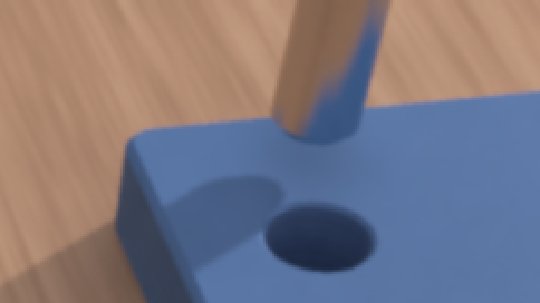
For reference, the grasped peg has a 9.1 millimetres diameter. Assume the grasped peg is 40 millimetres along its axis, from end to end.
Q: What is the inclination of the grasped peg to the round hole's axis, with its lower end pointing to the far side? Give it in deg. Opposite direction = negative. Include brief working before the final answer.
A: If it were straight, the grasped peg would be seen about 56° from end-on
It's seen about 62° from end-on
Its back end leans 62 - 56 = 6° to the far side, so its lower end points to the near side
Answer: -6
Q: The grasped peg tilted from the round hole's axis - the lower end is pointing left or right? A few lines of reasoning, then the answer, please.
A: Lower end at (312, 128)
10 mm back along its center line: (334, 40)
If it were straight, that would be at (328, 45)
The difference has a component of 4.7 px right
At about 10.26 px/mm, that's 4.7 / 10.26 = 0.5 mm
Its back end leans asin(0.5 / 10) = 3° that way, so its lower end points left
Answer: left
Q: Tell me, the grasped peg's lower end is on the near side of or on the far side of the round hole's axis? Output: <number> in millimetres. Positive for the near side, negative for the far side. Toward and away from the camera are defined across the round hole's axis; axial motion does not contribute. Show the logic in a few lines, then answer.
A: Lower end at (312, 128), round hole at (318, 236)
Gap along the axis ≈ 4.1 mm
Pushed straight in, it lands at (305, 162)
Its miss has a component of 71.2 px to the far side
Scale that way ≈ 5.86 px/mm
Offset = 71.2 / 5.86 = 12.2 mm
Answer: -12.2
